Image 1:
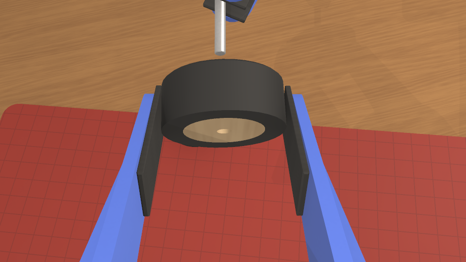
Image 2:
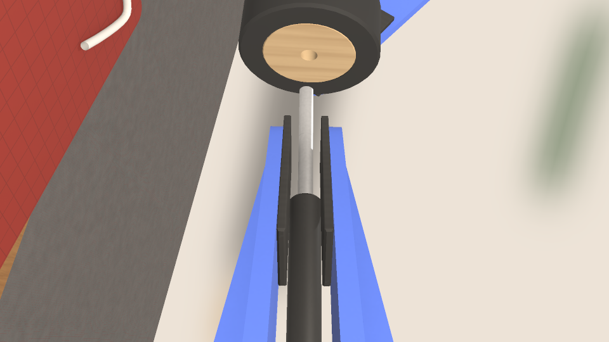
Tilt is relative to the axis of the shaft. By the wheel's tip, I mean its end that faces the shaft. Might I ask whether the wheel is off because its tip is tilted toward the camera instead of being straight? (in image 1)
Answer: No
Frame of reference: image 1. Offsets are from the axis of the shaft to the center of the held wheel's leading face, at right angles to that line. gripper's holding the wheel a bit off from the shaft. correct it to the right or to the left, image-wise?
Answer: to the left
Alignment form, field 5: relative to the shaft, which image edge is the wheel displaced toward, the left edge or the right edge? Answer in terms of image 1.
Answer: Right edge
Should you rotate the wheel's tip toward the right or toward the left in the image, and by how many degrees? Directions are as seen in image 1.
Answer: Toward the right, 1.9°
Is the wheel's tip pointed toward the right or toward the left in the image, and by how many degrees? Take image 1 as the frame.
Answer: Toward the left, 1.9°
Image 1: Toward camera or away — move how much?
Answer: 1 mm away from the camera.
